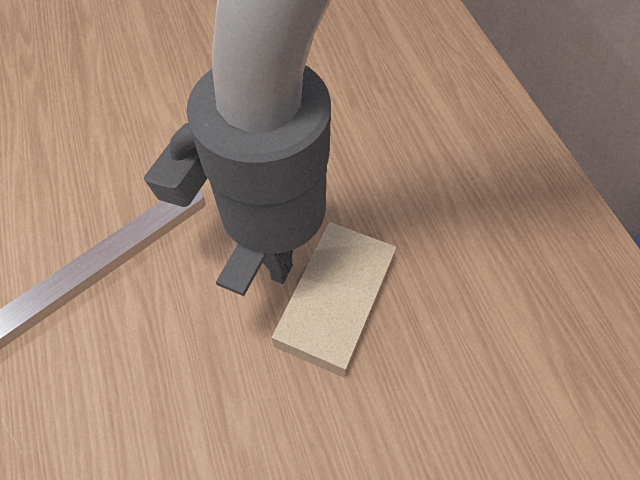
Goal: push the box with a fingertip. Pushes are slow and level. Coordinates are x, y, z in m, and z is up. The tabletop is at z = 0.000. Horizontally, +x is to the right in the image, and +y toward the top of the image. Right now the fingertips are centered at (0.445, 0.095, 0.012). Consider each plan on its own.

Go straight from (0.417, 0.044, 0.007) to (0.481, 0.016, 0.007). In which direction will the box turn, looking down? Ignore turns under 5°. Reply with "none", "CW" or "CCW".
CCW

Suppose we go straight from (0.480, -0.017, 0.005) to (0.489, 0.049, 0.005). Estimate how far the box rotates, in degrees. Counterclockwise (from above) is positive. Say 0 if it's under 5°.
0

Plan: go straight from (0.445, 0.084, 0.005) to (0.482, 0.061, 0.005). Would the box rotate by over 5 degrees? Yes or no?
Yes

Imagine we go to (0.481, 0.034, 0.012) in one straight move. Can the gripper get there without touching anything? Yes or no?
No

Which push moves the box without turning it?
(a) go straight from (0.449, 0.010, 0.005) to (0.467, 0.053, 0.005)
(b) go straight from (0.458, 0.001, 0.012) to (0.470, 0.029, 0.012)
(b)

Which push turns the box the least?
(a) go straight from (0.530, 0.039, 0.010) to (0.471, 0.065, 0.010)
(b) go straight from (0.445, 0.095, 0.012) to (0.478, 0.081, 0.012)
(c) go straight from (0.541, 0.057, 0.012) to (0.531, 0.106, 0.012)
(b)

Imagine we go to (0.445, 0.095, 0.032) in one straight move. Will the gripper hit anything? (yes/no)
no

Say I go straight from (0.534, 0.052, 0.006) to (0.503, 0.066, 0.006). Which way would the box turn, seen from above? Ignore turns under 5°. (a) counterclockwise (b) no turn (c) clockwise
b

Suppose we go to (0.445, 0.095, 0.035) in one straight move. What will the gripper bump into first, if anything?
Nothing

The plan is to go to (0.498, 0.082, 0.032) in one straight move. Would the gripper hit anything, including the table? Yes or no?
Yes

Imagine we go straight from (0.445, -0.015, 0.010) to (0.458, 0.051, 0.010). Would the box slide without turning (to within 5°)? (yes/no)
no

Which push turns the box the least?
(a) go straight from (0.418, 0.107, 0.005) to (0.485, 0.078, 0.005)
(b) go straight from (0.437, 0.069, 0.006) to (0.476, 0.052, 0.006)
(a)

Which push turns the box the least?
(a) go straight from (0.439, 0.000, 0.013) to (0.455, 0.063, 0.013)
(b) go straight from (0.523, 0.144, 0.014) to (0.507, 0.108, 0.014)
(b)
